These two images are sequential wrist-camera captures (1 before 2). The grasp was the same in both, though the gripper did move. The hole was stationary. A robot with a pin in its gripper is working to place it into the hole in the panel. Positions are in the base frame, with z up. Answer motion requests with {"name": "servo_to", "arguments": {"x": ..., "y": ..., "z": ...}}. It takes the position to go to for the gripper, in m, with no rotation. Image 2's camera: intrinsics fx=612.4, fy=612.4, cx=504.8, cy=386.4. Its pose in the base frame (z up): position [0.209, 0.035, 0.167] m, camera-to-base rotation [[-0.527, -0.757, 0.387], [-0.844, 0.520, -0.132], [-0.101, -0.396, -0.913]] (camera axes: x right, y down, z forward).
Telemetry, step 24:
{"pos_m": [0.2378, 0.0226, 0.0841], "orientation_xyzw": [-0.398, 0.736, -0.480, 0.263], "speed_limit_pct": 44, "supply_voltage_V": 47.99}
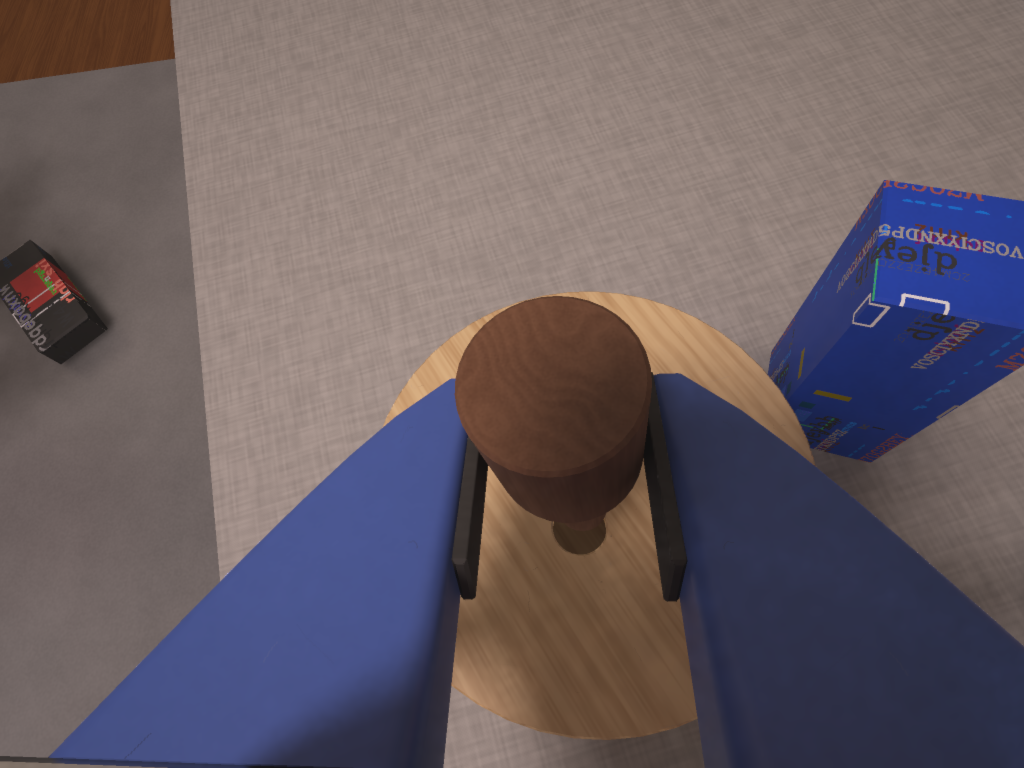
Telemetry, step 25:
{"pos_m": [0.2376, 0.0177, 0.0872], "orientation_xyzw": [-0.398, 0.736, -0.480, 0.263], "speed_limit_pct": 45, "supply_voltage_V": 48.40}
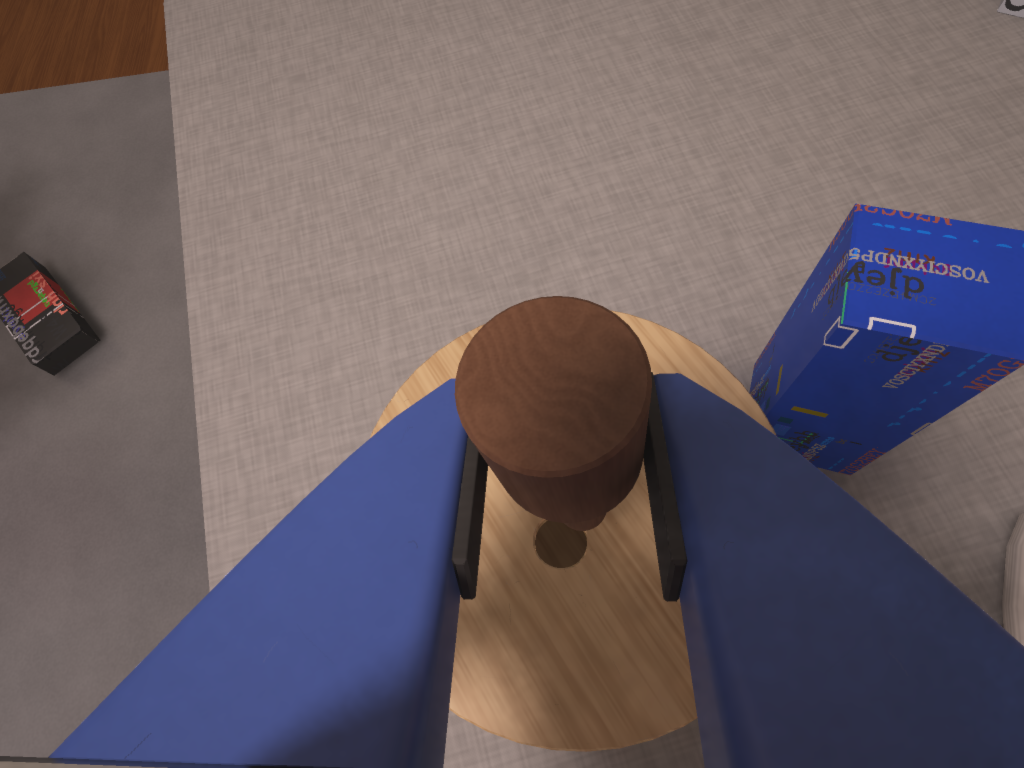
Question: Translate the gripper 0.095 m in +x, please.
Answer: {"name": "servo_to", "arguments": {"x": 0.3326, "y": 0.0177, "z": 0.0872}}
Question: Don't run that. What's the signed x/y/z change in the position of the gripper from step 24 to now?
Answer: [-0.0002, -0.0049, 0.0031]
